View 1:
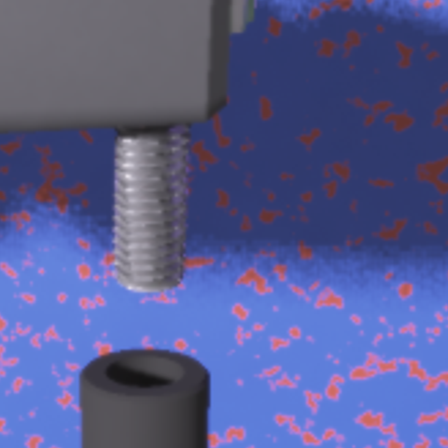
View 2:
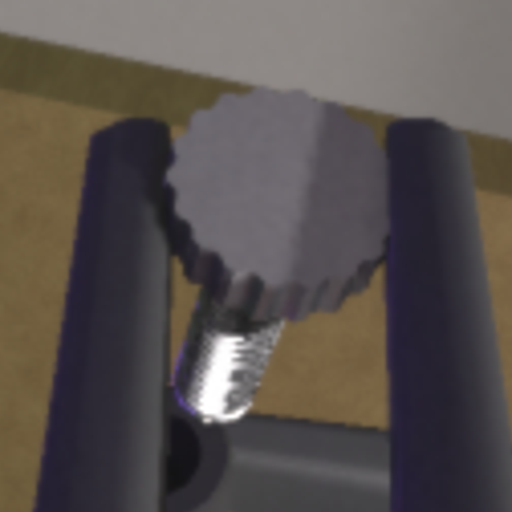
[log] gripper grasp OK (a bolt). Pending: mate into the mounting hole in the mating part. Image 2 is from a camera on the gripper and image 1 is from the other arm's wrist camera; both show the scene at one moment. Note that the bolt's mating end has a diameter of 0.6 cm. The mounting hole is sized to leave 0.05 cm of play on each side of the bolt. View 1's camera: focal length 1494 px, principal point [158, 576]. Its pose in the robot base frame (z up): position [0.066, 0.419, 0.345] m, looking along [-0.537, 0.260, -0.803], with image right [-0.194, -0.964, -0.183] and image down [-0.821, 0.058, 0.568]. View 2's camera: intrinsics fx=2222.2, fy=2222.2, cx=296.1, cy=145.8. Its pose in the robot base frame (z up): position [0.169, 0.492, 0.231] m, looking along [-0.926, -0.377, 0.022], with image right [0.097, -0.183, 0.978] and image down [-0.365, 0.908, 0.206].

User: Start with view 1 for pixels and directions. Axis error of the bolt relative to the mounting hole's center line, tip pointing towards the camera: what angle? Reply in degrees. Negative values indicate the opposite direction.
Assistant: -8
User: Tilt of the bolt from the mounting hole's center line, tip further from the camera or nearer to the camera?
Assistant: Further
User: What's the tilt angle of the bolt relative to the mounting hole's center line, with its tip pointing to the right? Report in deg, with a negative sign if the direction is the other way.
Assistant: -1
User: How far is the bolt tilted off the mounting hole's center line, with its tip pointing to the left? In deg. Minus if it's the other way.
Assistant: +1
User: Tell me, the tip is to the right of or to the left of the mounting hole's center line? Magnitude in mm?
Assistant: 0.4 mm right
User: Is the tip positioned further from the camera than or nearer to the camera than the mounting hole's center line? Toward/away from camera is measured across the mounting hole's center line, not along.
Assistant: Nearer
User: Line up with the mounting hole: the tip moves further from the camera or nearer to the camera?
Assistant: Further
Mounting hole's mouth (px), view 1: [144, 371]
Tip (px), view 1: [148, 277]
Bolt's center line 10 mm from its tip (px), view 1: [152, 162]
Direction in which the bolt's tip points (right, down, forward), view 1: [-0.03, 0.77, 0.63]
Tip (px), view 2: [213, 385]
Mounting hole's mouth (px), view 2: [153, 452]
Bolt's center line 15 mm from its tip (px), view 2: [253, 275]
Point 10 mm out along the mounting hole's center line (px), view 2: [153, 391]
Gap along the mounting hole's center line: 10.2 mm
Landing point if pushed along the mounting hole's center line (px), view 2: [210, 448]
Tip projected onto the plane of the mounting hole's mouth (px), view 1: [148, 390]
